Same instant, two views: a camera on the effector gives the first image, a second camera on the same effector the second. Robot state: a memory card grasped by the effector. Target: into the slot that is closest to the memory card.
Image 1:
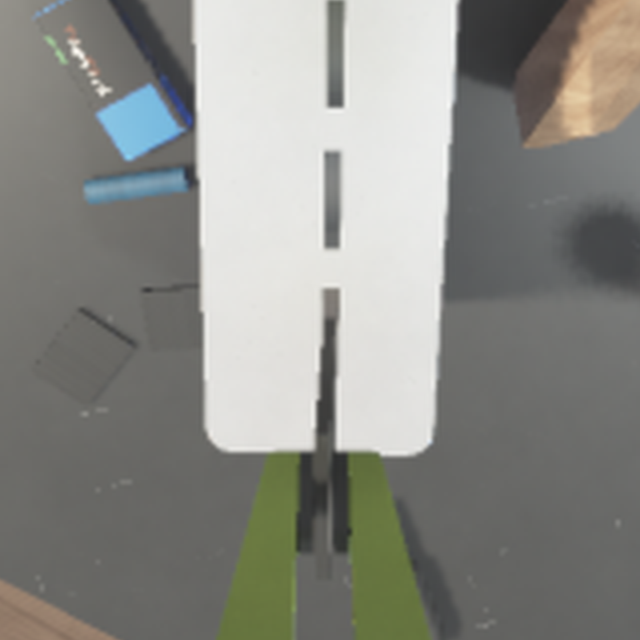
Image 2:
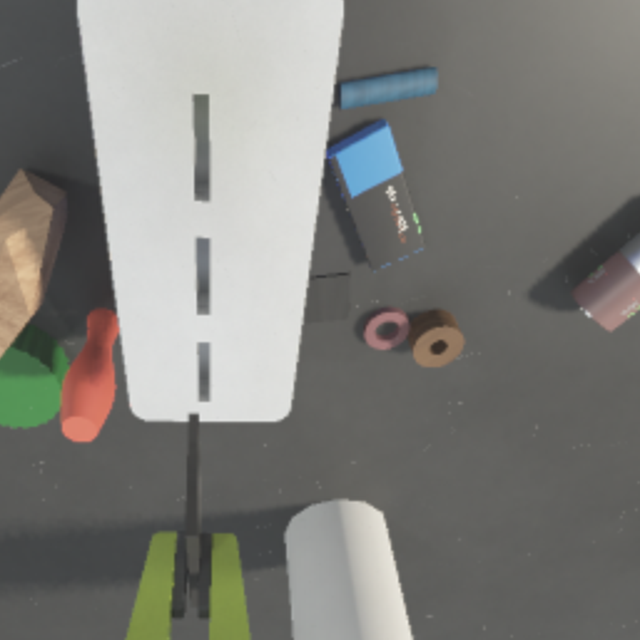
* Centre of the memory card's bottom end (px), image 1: (329, 380)
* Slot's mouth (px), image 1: (332, 201)
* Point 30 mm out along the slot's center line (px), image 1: (331, 253)
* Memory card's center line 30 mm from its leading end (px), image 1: (322, 499)
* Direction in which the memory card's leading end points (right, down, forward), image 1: [0.03, -0.31, 0.95]
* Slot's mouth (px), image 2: (202, 278)
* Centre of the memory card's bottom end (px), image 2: (195, 452)
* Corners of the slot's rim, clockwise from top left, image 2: (195, 237), (209, 237), (209, 315), (196, 315)
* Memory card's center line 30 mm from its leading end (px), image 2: (193, 566)
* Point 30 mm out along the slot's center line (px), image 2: (200, 335)
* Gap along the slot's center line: 76.8 mm
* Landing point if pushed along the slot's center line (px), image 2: (202, 274)
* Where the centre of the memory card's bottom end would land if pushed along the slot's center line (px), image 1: (332, 206)

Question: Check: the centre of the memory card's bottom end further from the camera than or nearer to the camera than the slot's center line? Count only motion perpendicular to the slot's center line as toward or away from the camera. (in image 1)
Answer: Further

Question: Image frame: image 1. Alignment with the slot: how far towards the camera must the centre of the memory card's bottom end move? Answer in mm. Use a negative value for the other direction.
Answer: 1.5

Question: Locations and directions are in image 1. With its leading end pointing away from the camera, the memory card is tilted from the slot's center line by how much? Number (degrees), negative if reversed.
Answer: 0

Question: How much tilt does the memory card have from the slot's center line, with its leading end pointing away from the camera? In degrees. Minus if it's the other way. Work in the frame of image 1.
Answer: 0

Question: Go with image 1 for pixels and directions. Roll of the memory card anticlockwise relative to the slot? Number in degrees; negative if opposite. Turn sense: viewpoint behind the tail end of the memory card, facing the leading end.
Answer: 1
